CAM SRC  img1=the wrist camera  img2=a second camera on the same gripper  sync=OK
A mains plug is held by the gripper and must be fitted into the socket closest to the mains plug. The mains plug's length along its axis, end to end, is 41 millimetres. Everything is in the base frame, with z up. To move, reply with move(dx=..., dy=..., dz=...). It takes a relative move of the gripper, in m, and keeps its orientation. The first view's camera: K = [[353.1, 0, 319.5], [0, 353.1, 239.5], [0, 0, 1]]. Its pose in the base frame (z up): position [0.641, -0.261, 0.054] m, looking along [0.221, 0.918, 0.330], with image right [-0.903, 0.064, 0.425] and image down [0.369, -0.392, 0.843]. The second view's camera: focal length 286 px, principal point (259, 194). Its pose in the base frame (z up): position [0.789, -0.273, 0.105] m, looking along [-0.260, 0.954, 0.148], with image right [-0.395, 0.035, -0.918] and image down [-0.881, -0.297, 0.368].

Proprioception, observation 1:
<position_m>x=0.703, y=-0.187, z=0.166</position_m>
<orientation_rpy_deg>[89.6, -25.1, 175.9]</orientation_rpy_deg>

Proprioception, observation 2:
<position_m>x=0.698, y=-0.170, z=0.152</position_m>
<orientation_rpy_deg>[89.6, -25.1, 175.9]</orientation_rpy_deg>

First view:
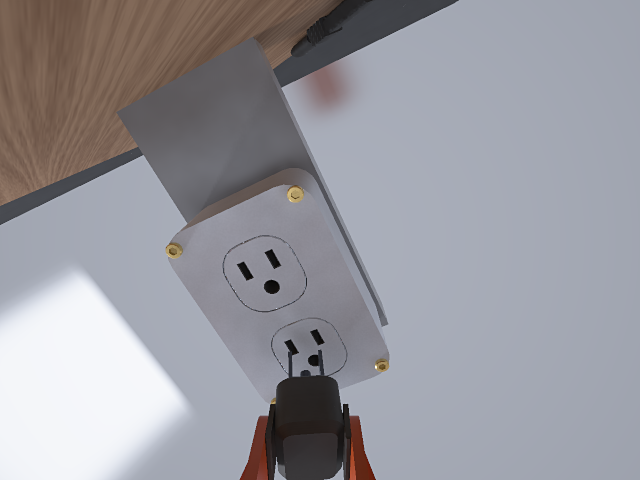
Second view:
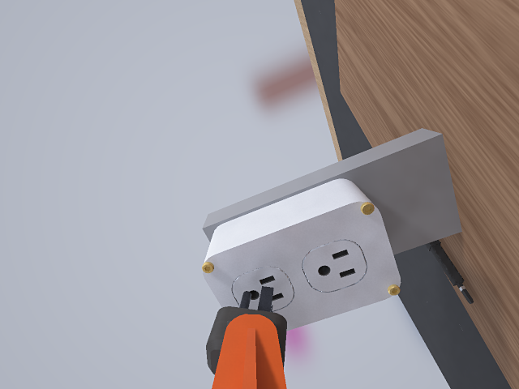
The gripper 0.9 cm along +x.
move(dx=0.009, dy=0.000, dz=0.000)

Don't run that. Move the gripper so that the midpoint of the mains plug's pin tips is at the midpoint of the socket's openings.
move(dx=-0.002, dy=0.005, dz=-0.002)

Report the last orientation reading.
[89.6, -25.1, 175.9]
